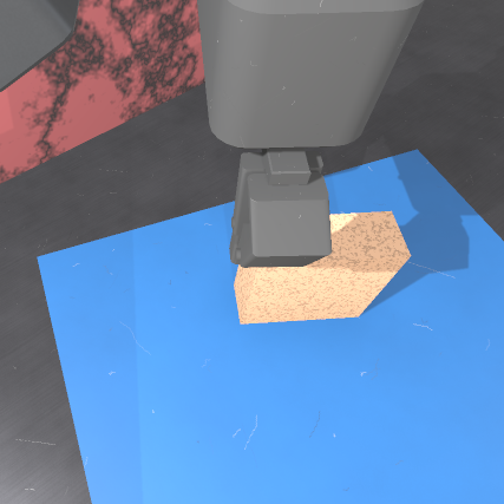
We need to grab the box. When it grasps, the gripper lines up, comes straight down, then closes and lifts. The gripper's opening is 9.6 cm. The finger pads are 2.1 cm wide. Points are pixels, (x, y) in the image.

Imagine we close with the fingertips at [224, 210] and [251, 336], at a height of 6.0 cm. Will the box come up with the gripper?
Yes.
